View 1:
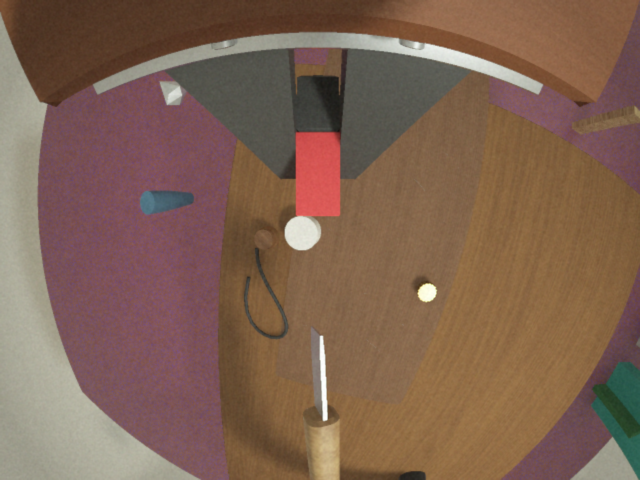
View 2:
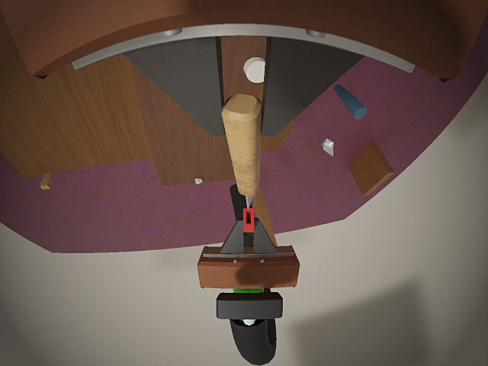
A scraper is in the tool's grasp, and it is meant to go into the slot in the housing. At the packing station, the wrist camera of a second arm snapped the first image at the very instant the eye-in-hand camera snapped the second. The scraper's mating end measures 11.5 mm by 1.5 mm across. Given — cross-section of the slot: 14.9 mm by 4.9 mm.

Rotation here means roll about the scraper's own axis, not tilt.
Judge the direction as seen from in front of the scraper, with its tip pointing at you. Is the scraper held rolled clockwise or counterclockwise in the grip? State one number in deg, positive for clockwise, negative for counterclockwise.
-19
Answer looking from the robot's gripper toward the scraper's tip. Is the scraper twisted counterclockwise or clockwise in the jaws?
clockwise
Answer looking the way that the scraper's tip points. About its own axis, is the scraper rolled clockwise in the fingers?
yes
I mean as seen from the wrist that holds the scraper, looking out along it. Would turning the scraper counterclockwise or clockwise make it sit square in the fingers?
counterclockwise
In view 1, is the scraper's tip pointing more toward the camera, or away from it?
toward
